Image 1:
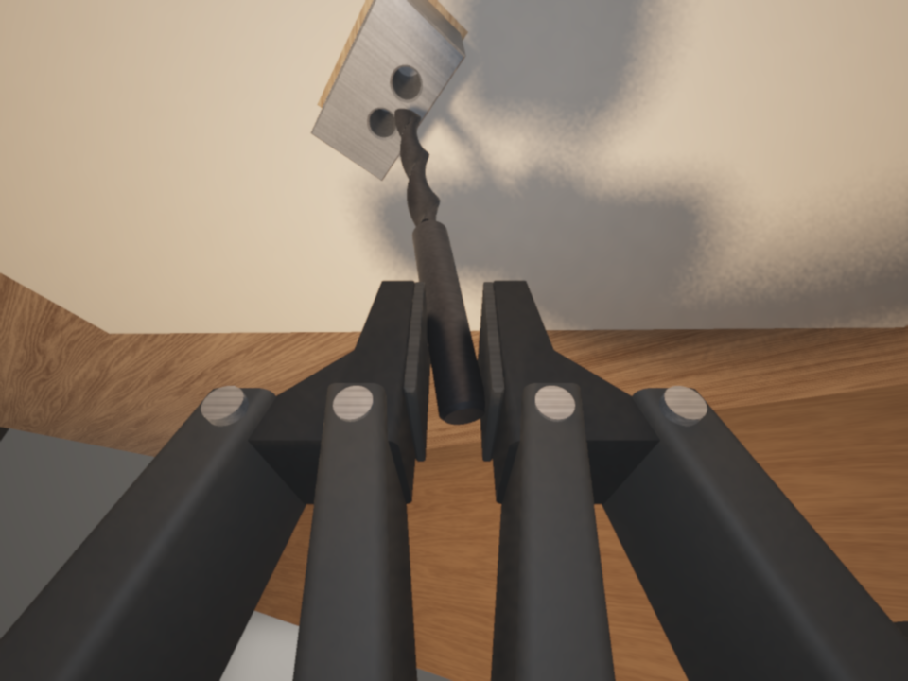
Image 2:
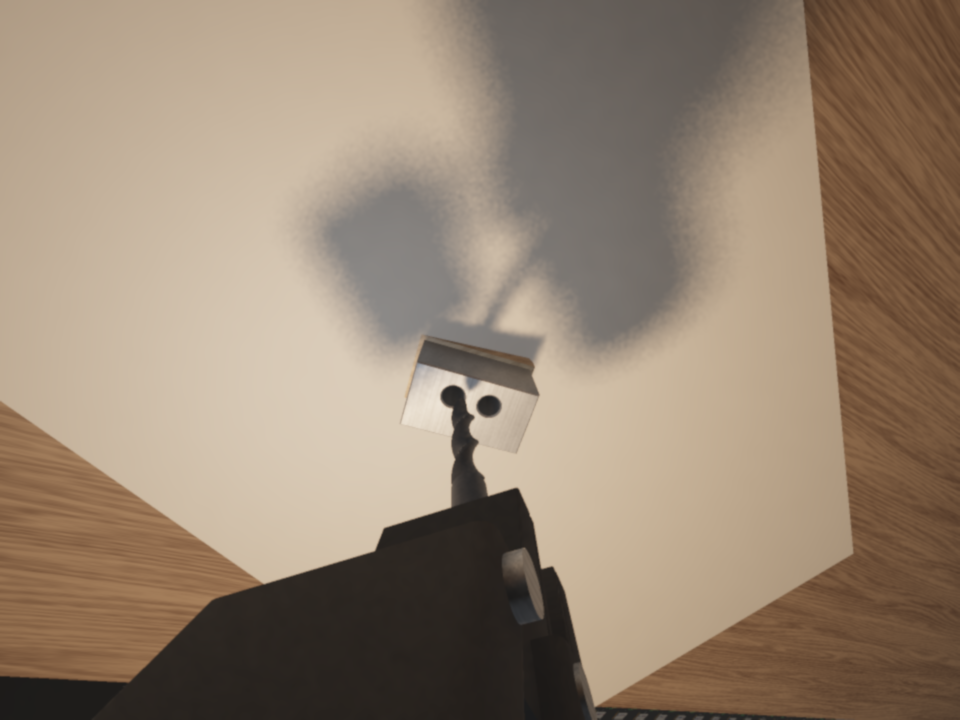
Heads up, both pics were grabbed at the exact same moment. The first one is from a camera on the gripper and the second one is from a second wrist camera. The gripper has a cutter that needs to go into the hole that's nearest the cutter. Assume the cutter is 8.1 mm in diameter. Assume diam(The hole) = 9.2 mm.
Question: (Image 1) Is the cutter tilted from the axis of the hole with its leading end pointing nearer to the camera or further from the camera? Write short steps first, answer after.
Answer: If it were straight, the cutter would be seen about 20° from end-on
It's seen about 25° from end-on
Its rear end leans 25 - 20 = 5° further from the camera, so its leading end points nearer to the camera
=> nearer
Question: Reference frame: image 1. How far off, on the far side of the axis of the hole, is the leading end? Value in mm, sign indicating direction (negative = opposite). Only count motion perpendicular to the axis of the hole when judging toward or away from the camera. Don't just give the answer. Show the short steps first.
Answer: Image 1: leading end at (407, 115), hole at (406, 84)
Image 2: leading end at (462, 408), hole at (453, 396)
Let g be the gap along the axis, d the offset away from image 1's camera, and s the offset to the right in image 1
s ≈ 1.0 mm
In image 1 it looks 7.8 mm out along the axis: 0.28 g + 0.96 d - 0.01 s = 7.8
In image 2 it looks 3.8 mm out along the axis: 0.43 g - 0.26 d - 0.86 s = 3.8
Solving: g = 13.4 mm, d = 4.2 mm
=> 4.2
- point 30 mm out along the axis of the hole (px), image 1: (403, 121)
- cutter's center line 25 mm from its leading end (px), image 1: (415, 160)
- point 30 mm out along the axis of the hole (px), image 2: (449, 436)
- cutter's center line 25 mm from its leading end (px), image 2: (464, 435)
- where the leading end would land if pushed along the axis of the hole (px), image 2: (462, 392)
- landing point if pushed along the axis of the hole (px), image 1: (408, 99)
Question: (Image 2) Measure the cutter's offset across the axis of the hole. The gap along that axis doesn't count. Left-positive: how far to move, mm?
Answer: 3.7 mm
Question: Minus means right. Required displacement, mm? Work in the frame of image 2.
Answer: 3.7 mm
